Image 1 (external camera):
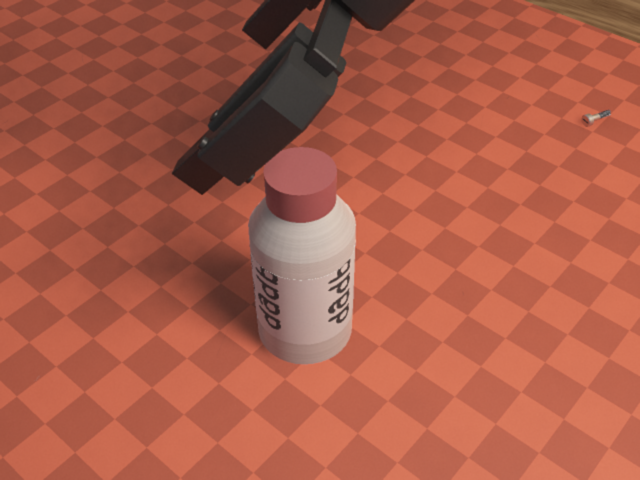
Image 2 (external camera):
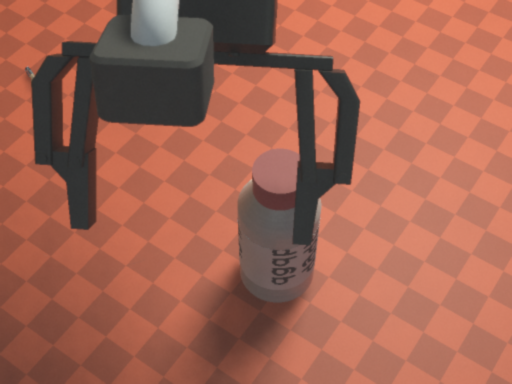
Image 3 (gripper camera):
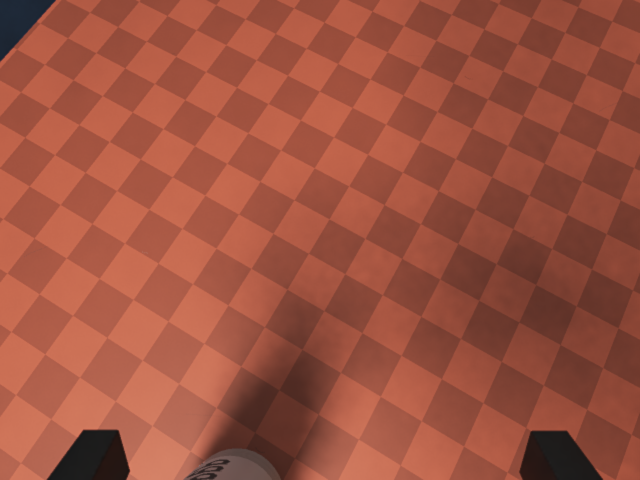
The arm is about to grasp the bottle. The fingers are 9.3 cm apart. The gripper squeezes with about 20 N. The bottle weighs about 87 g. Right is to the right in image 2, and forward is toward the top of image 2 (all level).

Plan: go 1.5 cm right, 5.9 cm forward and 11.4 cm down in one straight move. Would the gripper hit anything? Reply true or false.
true
